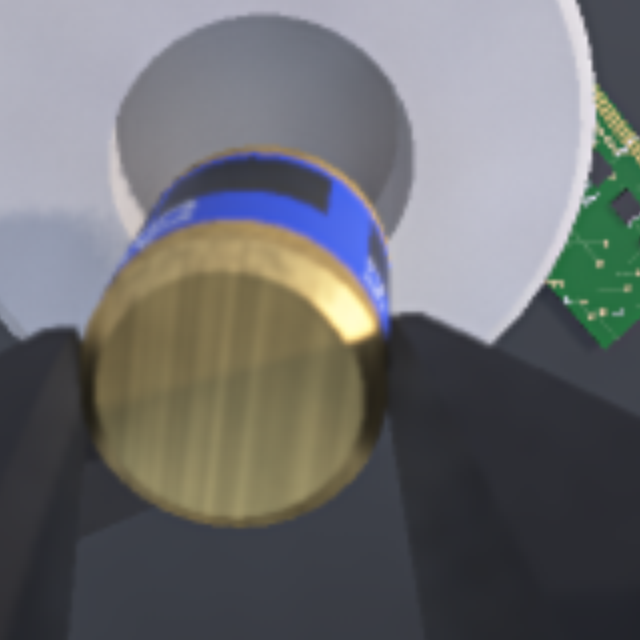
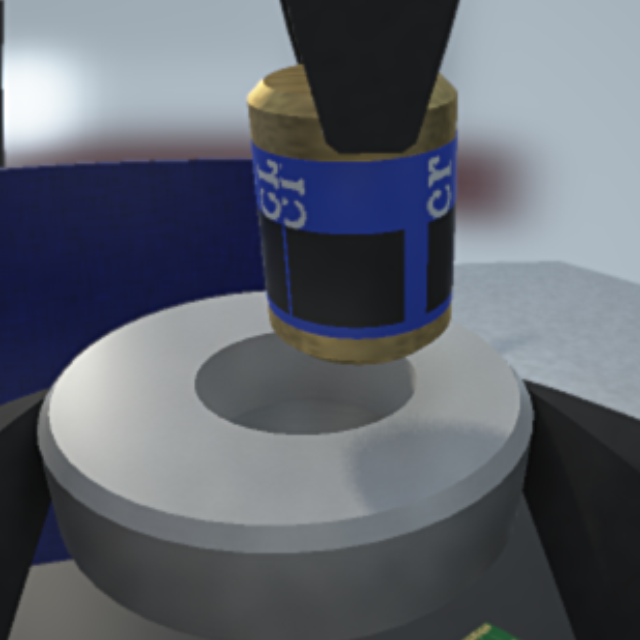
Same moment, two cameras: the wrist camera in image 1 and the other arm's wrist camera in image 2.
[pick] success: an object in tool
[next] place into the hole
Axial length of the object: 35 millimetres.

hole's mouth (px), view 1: (262, 165)
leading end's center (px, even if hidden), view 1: (265, 262)
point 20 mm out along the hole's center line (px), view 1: (270, 227)
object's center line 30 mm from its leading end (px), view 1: (234, 375)
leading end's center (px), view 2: (360, 322)
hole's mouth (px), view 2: (305, 375)
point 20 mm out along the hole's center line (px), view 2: (302, 242)
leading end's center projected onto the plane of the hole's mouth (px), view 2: (359, 374)
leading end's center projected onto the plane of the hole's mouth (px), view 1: (262, 235)

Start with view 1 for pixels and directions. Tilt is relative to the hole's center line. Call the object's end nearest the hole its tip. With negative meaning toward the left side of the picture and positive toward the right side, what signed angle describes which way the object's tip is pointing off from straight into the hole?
+6.6°

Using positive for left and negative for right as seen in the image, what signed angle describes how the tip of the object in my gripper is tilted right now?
-6.6°

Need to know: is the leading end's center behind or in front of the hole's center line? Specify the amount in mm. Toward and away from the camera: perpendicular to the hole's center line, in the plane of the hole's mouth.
behind, 8 mm

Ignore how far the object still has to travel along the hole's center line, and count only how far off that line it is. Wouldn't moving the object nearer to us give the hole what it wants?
Yes

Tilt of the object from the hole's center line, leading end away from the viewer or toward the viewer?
away

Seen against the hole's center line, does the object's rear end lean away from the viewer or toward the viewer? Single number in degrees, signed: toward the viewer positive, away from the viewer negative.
3.2
